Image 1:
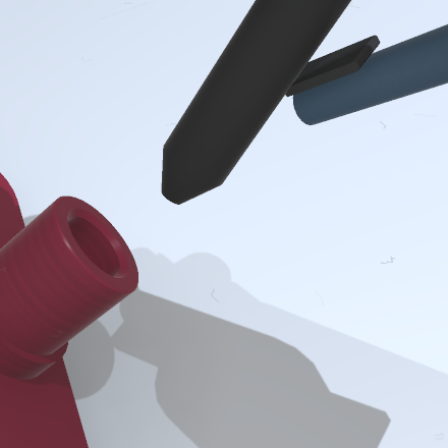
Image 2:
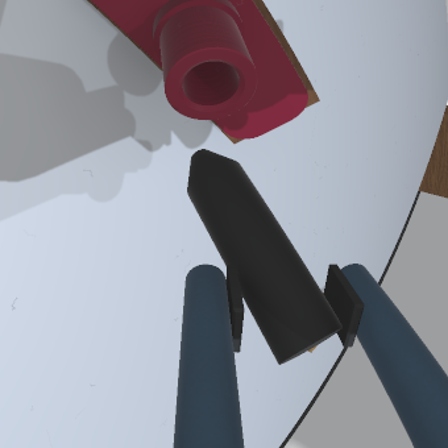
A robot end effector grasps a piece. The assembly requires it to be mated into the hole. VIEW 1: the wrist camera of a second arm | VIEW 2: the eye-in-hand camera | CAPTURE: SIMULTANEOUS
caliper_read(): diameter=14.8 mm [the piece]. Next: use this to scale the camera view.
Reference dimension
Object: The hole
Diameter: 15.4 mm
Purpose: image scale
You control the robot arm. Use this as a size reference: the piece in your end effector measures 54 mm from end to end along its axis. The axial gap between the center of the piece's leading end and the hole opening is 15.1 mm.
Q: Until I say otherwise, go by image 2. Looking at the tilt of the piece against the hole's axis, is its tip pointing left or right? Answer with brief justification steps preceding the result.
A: Tip at (199, 156)
50 mm back along its center line: (302, 330)
If it were straight, that would be at (233, 353)
The difference has a component of 73.2 px right
At about 5.05 px/mm, that's 73.2 / 5.05 = 14.5 mm
Its rear end leans asin(14.5 / 50) = 17° that way, so its tip points left
Answer: Left
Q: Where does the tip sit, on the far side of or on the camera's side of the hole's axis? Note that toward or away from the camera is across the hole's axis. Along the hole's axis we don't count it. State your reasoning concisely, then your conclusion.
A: Image 2: tip at (199, 156), hole at (212, 87)
Image 1: tip at (171, 197), hole at (99, 242)
Let g be the gap along the axis, d the offset away from image 2's camera, and s the offset to the right in image 2
s ≈ -6.8 mm
In image 2 it looks 16.5 mm out along the axis: 0.64 g + 0.77 d + 0.04 s = 16.5
In image 1 it looks 18.4 mm out along the axis: 0.92 g + 0.37 d - 0.16 s = 18.4
Solving: g = 15.1 mm, d = 9.2 mm
Answer: Far side
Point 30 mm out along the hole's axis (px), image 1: (209, 151)
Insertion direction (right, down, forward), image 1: [-0.73, 0.58, 0.37]
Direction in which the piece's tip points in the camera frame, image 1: [-0.50, 0.75, 0.44]
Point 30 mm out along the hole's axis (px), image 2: (233, 175)
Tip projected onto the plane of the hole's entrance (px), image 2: (193, 116)
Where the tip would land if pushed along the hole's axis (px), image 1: (121, 237)
